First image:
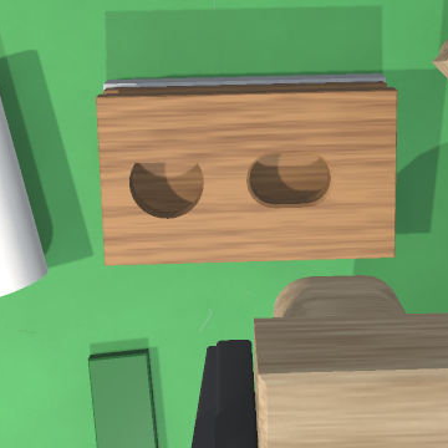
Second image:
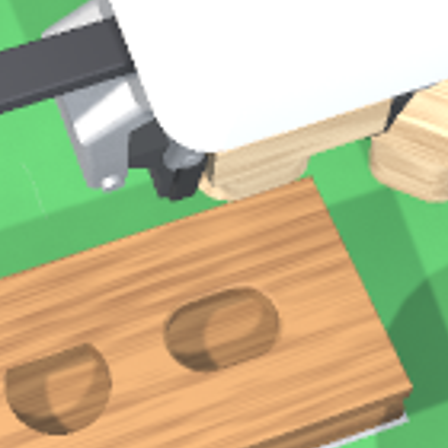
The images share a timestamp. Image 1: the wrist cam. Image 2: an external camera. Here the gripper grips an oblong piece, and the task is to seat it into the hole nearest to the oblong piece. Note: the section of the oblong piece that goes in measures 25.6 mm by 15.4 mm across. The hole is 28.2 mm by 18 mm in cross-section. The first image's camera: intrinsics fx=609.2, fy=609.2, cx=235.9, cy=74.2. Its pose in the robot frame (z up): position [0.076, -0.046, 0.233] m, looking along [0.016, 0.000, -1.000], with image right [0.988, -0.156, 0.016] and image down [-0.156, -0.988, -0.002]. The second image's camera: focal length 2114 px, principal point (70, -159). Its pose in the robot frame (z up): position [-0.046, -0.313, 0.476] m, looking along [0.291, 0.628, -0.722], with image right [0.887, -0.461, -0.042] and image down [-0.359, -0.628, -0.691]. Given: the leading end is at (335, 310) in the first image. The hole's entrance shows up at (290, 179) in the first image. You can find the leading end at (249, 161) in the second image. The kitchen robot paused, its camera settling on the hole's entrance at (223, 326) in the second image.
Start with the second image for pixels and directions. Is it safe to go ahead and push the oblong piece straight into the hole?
Yes. It's lined up and straight, so guide it straight in.
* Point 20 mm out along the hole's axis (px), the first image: (297, 199)
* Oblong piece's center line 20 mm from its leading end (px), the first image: (356, 370)
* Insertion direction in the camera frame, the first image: [-0.02, -0.14, 0.99]
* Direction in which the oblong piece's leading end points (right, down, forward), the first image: [-0.02, -0.14, 0.99]
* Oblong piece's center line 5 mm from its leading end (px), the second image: (251, 150)
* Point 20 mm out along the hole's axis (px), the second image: (228, 292)
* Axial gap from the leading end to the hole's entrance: 86 mm
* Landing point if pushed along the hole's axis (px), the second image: (223, 326)
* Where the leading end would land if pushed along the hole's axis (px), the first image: (290, 179)
